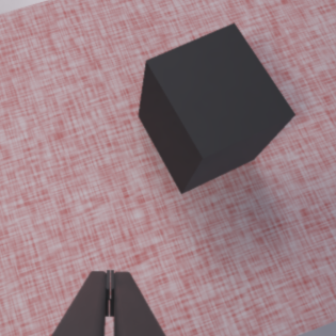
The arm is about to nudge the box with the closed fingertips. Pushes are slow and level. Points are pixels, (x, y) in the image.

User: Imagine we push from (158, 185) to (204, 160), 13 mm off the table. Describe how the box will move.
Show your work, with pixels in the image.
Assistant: In the image, it goes mostly right.
The center of mass is at (205, 115). Projected to the push's height, it's at (198, 131).
The push's line passes below the center of mass.
Pushing right, below the center of mass, turns it counterclockwise.
Answer: It slides, and turns counterclockwise by about 25° (seen from above).
